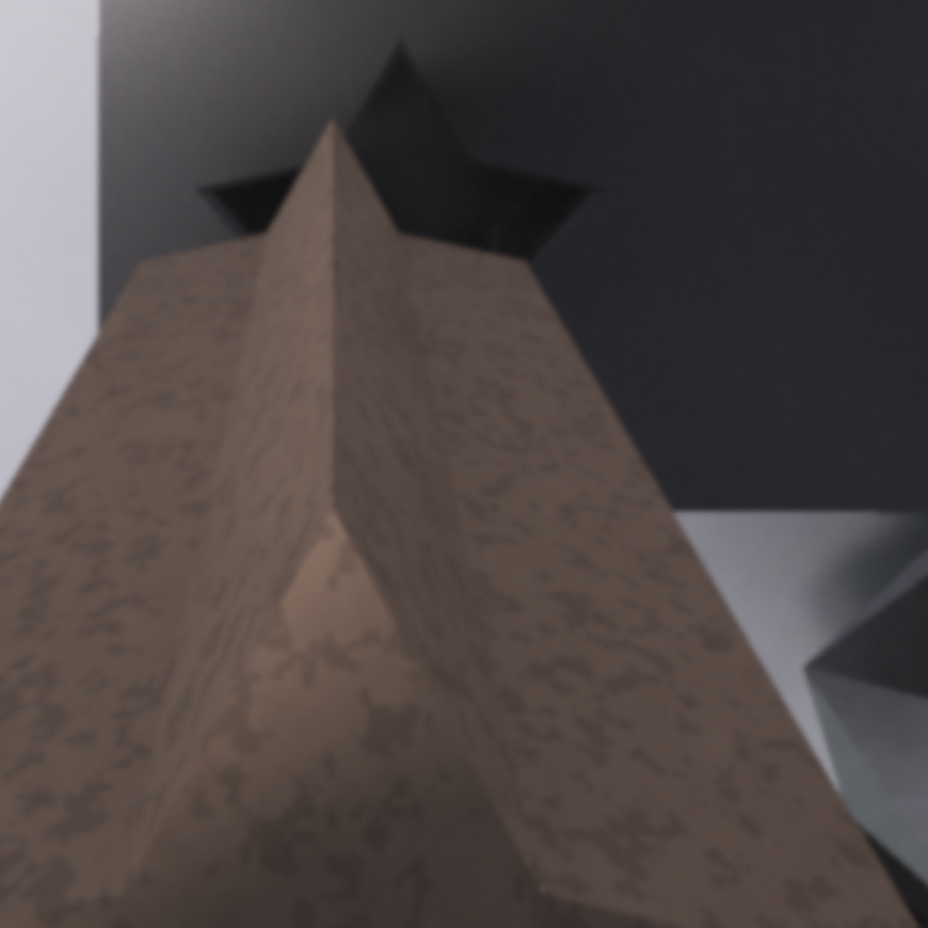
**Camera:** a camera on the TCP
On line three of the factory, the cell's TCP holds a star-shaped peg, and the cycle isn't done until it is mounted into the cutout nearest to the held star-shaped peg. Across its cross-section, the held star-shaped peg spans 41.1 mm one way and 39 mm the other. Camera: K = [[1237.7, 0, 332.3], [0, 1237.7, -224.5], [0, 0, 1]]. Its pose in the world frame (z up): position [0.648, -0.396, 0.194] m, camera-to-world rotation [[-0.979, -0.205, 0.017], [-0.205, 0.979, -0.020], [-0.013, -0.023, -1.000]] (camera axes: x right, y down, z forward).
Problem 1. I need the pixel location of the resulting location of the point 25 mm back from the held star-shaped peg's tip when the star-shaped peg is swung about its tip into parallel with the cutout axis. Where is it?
[329, 450]
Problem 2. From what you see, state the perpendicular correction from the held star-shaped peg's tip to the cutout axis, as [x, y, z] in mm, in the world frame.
[-8.0, -1.7, 0.0]
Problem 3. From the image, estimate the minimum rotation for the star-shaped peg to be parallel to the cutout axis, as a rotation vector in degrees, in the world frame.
[-6, -1, 0]
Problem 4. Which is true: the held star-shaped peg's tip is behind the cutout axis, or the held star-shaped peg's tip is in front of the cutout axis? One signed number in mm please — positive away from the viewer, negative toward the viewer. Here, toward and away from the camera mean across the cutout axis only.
-0.4
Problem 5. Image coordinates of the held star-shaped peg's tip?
[332, 327]
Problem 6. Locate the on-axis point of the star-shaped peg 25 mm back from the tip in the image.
[332, 418]
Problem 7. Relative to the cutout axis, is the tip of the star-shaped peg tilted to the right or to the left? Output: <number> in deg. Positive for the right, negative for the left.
-1.0
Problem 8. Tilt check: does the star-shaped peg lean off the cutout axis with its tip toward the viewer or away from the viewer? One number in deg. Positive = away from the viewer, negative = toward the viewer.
6.0
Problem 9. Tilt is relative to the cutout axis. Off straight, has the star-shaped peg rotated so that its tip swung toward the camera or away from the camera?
Away from the camera
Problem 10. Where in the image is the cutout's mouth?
[401, 256]
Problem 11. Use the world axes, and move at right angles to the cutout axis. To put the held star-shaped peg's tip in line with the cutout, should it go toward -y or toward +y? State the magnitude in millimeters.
1.7 mm -y
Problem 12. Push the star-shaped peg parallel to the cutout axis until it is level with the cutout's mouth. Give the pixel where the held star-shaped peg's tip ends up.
[334, 256]
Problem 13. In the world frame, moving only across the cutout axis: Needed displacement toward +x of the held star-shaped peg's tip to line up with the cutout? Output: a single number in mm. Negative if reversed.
-8.0
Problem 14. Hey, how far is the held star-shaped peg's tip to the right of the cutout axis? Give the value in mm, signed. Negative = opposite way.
-8.1
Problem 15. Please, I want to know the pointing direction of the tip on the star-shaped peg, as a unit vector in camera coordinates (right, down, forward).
[0.00, 0.13, 0.99]
